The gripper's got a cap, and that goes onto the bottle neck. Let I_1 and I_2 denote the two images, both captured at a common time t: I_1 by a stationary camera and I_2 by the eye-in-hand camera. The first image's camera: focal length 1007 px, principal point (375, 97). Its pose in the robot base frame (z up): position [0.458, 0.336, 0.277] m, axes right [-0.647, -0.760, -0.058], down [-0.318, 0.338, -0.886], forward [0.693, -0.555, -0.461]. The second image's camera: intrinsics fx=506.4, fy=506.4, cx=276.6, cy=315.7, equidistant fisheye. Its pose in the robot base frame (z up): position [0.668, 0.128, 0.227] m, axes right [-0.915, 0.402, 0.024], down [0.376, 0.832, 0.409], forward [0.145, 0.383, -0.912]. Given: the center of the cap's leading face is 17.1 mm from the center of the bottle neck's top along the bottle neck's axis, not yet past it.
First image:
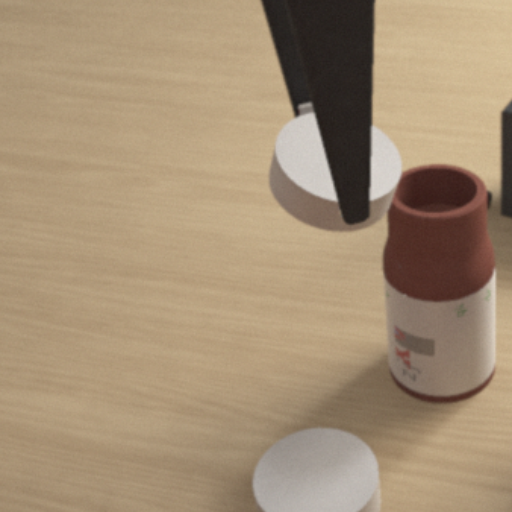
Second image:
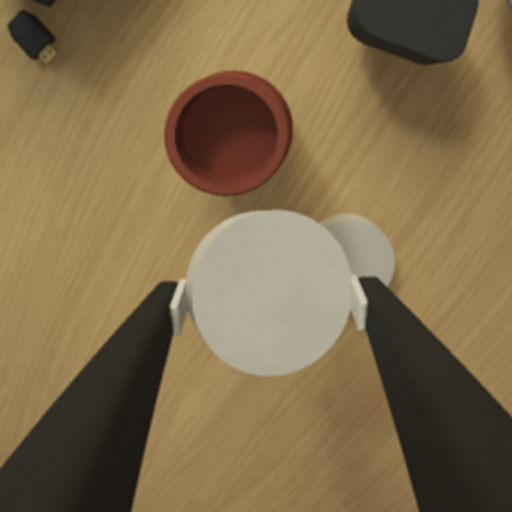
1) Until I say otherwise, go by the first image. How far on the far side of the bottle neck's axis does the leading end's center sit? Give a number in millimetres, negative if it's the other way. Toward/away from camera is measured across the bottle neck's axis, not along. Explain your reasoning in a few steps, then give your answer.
Leading end at (330, 185), bottle neck at (435, 189)
Gap along the axis ≈ 17.1 mm
Pushed straight on, it lands at (334, 228)
Its miss has a component of 32.2 px towards the camera
Scale that way ≈ 1.62 px/mm
Offset = 32.2 / 1.62 = 19.9 mm
Answer: -19.9
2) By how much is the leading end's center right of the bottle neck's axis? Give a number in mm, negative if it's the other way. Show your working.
Leading end at (330, 185), bottle neck at (435, 189)
Gap along the axis ≈ 17.1 mm
Pushed straight on, it lands at (334, 228)
Its miss has a component of 103.6 px left
Scale that way ≈ 2.88 px/mm
Offset = 103.6 / 2.88 = 36.0 mm
Answer: -36.0
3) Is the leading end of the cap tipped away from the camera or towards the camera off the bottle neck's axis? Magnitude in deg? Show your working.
If it were straight, the cap would be seen about 58° from end-on
It's seen about 46° from end-on
Its tail end leans 58 - 46 = 12° towards the camera, so its leading end points away from the camera
Answer: 12° away
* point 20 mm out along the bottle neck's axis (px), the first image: (434, 140)
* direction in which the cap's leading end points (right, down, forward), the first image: [-0.23, 0.75, 0.62]
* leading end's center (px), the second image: (261, 287)
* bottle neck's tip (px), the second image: (225, 135)
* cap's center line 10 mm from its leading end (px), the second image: (271, 292)
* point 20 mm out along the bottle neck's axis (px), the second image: (219, 140)
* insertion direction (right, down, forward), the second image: [-0.02, -0.41, 0.91]
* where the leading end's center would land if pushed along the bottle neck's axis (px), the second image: (261, 267)
